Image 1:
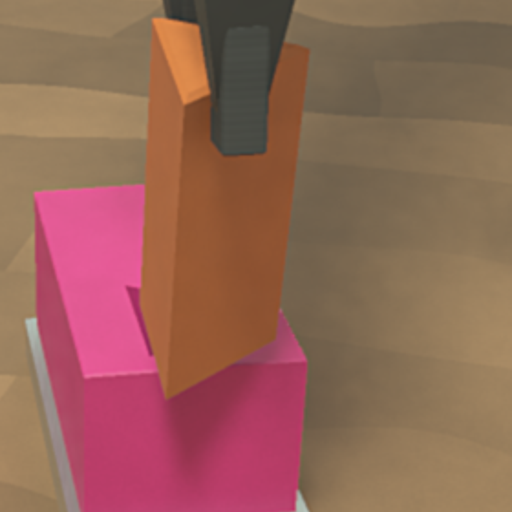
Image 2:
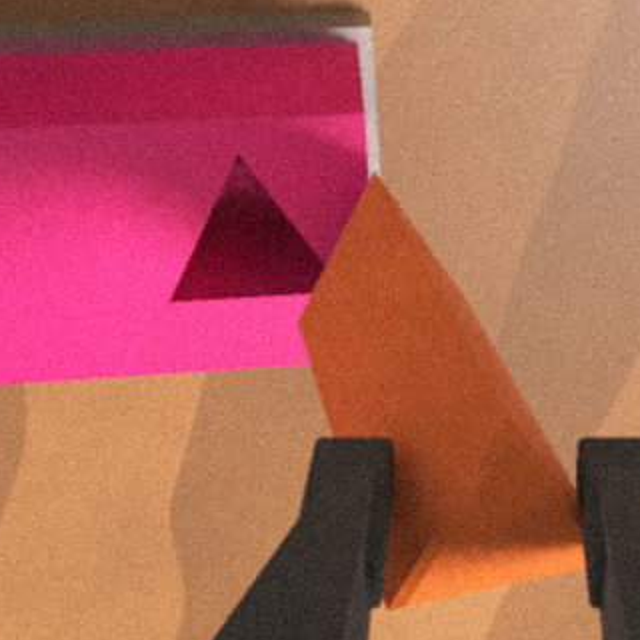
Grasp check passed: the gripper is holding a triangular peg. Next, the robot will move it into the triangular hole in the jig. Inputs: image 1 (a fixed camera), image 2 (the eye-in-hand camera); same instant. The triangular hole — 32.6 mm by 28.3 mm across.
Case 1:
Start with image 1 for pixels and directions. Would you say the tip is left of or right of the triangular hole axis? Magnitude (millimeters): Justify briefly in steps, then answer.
Tip at (193, 350), triangular hole at (176, 316)
Gap along the axis ≈ 5.0 mm
Pushed straight in, it lands at (192, 369)
Its miss has a component of 17.7 px right
Scale that way ≈ 4.45 px/mm
Offset = 17.7 / 4.45 = 4.0 mm
Final answer: 4.0 mm right
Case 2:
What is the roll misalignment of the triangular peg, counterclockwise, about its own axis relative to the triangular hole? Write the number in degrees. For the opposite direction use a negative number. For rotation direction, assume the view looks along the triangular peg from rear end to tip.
0
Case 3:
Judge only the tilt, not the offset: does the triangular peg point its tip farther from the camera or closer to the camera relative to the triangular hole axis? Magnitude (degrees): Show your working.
If it were straight, the triangular peg would be seen about 58° from end-on
It's seen about 48° from end-on
Its rear end leans 58 - 48 = 10° closer to the camera, so its tip points farther from the camera
Final answer: 10° farther
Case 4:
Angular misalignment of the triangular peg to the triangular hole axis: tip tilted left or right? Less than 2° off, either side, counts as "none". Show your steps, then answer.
Tip at (193, 350)
50 mm back along its center line: (207, 164)
If it were straight, that would be at (201, 143)
The difference has a component of 6.5 px right
At about 5.02 px/mm, that's 6.5 / 5.02 = 1.3 mm
Its rear end leans asin(1.3 / 50) = 1° that way, so its tip points left
Final answer: none
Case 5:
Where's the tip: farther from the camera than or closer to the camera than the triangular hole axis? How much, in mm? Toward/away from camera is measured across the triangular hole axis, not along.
22.4 mm closer
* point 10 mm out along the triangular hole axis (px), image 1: (177, 279)
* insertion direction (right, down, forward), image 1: [0.04, 0.89, 0.46]
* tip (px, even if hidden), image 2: (378, 262)
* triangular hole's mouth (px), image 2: (251, 252)
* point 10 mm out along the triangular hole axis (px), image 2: (248, 277)
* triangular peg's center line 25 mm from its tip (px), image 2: (411, 332)
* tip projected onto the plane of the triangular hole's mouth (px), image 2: (377, 250)
